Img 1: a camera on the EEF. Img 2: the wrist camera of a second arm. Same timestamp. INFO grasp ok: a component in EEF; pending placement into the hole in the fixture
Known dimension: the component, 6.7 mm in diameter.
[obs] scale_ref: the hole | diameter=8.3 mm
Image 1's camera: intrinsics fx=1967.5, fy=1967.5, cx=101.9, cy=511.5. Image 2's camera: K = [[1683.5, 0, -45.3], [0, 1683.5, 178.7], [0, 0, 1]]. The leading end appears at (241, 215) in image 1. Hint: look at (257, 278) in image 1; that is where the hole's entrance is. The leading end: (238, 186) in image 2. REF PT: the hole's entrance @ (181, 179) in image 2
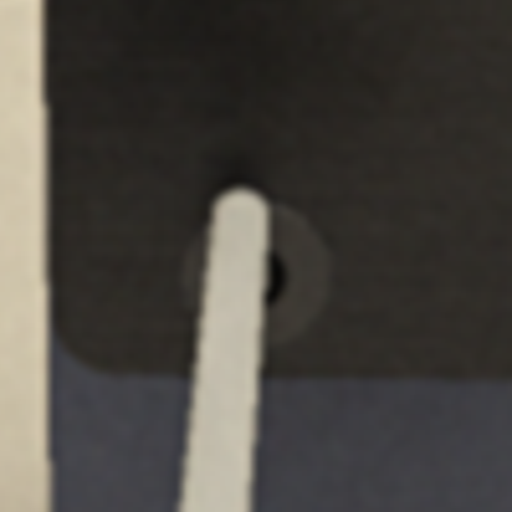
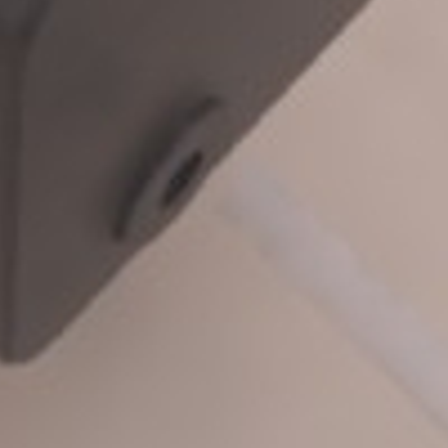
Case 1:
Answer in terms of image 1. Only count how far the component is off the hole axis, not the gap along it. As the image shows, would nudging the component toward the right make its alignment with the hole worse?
No

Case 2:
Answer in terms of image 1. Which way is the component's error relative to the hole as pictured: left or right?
Left

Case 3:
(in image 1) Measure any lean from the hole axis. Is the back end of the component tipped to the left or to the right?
left

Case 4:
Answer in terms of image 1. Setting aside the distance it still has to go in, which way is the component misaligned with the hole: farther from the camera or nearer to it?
Nearer

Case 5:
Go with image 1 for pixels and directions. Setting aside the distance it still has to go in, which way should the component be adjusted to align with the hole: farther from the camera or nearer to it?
Farther

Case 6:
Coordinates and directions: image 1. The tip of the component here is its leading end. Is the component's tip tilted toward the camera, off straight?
Yes.

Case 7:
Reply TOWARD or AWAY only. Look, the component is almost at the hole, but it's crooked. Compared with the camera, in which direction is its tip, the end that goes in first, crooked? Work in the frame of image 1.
TOWARD
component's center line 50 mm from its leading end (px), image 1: (221, 436)
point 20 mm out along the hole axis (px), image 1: (263, 324)
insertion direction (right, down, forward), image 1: [0.04, -0.40, 0.92]
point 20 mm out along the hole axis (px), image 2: (328, 282)
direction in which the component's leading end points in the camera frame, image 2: [-0.69, -0.70, 0.17]
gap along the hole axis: 8 mm
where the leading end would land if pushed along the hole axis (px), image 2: (176, 144)
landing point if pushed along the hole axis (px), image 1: (239, 199)

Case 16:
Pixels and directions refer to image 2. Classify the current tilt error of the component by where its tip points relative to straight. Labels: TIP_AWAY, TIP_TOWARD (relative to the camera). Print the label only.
TIP_TOWARD

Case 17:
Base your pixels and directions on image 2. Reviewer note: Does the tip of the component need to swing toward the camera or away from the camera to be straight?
The tip needs to swing 10° away from the camera.
